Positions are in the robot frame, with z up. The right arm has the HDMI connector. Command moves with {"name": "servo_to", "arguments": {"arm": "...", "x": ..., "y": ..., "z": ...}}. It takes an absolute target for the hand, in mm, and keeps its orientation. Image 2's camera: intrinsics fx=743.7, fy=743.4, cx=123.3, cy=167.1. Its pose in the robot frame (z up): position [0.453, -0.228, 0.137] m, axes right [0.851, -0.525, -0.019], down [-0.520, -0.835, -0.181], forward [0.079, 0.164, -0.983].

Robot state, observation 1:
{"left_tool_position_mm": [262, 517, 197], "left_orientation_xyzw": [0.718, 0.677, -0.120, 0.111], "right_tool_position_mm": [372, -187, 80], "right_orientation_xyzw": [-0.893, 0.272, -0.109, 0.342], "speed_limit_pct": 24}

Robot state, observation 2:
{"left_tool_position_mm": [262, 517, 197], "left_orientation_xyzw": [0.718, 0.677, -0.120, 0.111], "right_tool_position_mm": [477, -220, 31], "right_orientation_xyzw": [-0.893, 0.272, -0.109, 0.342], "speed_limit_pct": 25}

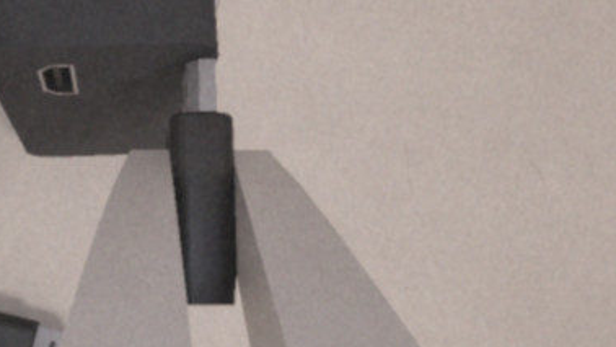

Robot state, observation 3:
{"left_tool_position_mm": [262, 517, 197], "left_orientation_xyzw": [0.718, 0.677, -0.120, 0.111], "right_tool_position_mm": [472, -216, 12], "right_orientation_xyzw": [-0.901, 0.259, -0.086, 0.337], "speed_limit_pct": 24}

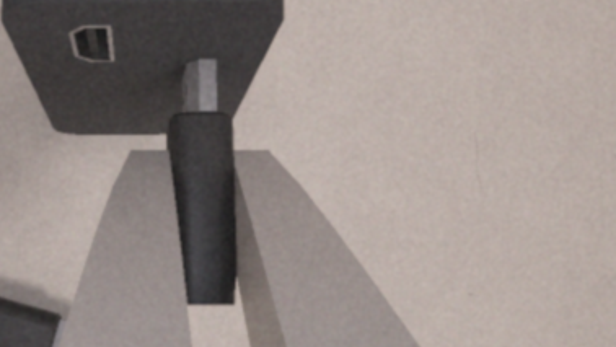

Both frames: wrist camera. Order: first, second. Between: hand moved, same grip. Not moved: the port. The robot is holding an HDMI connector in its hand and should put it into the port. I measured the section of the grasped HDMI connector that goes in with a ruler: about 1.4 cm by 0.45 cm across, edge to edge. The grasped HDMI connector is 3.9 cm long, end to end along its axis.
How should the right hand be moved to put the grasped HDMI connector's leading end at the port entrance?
{"name": "servo_to", "arguments": {"arm": "right", "x": 458, "y": -207, "z": 25}}

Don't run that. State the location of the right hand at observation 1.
[372, -187, 80]
